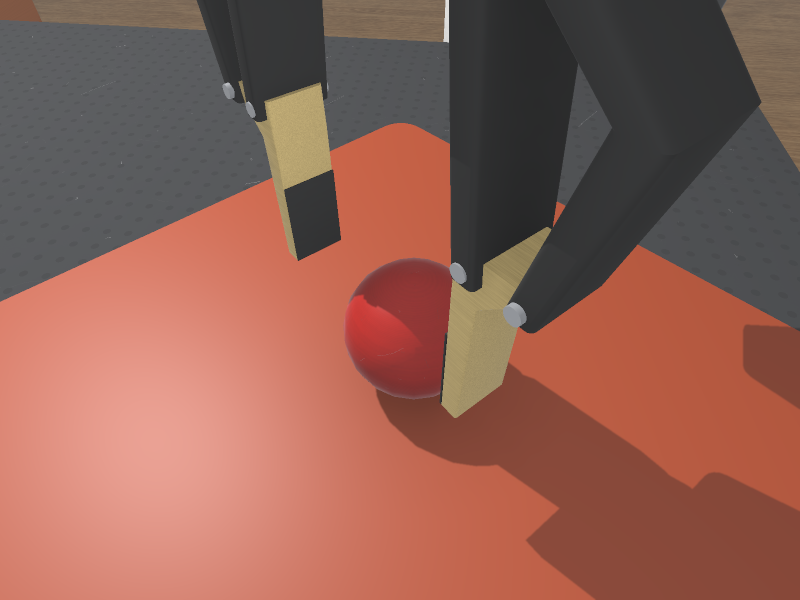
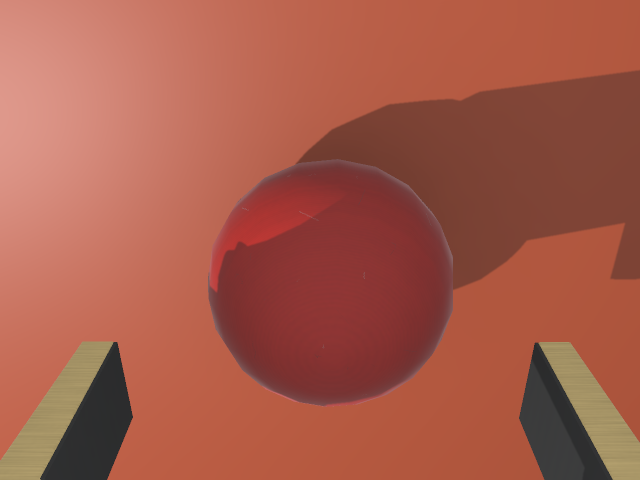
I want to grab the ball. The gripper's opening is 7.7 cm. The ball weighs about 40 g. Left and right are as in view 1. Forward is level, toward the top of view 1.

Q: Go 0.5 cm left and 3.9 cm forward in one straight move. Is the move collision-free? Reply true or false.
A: false
